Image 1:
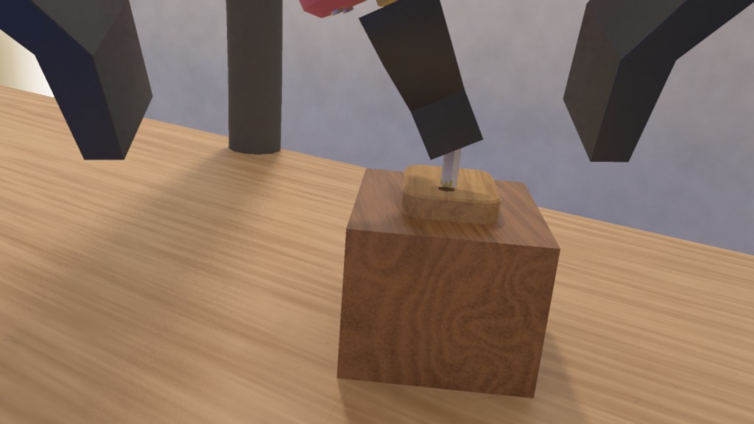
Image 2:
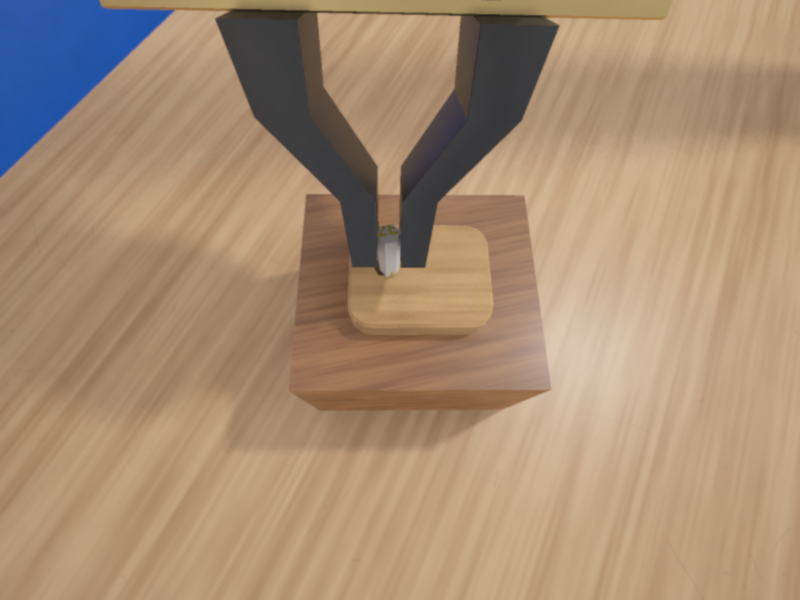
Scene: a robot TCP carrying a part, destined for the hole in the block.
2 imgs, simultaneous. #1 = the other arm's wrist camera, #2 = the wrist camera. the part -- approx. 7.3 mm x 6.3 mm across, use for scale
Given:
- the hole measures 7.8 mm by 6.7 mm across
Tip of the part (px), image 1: (448, 184)
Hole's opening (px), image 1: (446, 189)
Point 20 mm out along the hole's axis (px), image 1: (451, 142)
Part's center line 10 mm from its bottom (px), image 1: (451, 161)
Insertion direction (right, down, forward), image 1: [-0.07, 0.94, 0.32]
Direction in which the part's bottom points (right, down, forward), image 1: [-0.07, 0.94, 0.33]
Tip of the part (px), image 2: (389, 267)
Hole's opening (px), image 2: (384, 267)
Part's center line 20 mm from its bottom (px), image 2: (388, 239)
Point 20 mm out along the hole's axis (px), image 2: (383, 239)
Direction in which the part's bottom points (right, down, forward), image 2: [-0.01, 0.36, 0.93]
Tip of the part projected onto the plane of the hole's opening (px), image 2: (389, 269)
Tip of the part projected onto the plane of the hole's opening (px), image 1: (448, 187)
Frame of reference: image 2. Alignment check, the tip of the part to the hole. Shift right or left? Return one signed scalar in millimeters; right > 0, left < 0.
-2
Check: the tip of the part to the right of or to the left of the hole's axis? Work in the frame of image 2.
Right
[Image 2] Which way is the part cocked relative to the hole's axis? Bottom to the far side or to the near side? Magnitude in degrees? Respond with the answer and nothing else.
Near side, 0.1 deg
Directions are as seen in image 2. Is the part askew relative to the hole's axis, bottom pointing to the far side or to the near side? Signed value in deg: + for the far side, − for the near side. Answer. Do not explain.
-0.1
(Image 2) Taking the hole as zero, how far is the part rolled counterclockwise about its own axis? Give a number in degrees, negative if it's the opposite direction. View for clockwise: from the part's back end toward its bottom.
10.7
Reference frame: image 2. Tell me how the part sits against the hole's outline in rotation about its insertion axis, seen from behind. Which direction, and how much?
Counterclockwise, 10.7 degrees
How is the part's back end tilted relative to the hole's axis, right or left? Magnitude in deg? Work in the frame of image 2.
Left, 0.8 deg
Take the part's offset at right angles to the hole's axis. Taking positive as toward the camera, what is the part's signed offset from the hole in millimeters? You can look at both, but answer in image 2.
+1 mm
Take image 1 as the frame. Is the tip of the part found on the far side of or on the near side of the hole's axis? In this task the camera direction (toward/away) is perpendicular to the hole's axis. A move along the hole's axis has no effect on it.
Far side
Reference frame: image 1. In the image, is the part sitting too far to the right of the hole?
Yes
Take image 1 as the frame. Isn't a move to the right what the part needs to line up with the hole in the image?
No
